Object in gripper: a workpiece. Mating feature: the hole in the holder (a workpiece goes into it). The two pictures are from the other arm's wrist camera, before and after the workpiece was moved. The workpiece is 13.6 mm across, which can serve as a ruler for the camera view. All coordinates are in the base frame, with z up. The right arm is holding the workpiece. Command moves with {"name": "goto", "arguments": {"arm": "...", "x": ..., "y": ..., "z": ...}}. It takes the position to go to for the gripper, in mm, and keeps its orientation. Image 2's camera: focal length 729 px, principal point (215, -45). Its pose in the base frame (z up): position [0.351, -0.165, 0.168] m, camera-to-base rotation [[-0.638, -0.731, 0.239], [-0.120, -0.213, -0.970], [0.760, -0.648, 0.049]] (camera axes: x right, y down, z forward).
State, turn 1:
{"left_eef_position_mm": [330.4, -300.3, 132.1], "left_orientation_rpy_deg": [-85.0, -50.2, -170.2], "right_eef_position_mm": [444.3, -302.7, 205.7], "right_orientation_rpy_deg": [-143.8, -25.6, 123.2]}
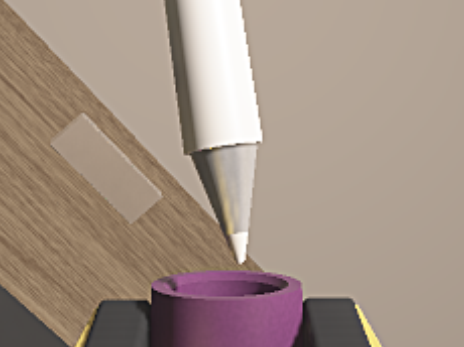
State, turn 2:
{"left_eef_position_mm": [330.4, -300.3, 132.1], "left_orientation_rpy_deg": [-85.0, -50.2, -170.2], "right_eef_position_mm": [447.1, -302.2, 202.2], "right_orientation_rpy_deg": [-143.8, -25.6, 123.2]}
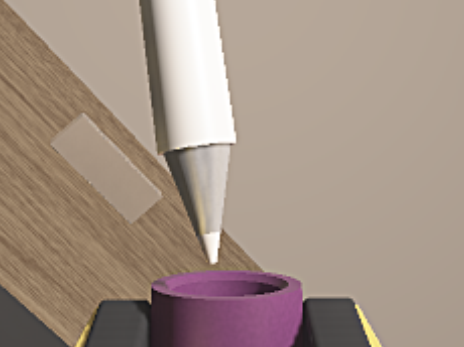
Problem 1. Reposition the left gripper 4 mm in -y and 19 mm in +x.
{"name": "goto", "arguments": {"arm": "left", "x": 349.4, "y": -304.3, "z": 132.1}}
